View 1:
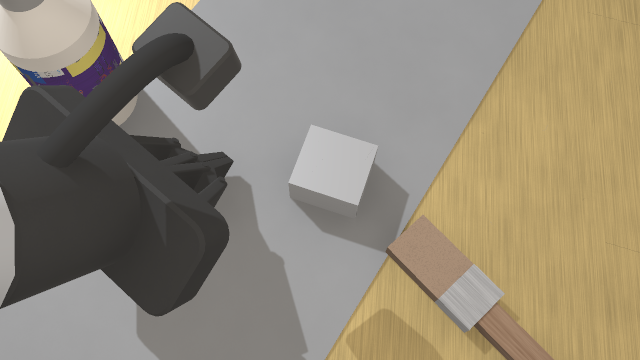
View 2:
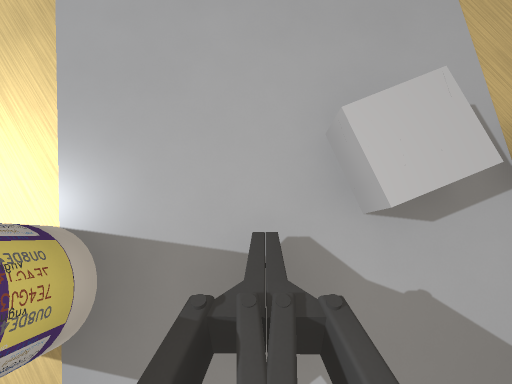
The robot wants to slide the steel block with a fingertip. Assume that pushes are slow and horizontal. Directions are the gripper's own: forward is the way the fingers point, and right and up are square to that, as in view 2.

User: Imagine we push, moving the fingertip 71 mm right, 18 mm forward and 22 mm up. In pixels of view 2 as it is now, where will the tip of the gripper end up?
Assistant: (419, 184)

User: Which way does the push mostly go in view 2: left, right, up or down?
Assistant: right

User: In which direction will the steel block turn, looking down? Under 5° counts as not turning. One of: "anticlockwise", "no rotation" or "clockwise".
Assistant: anticlockwise
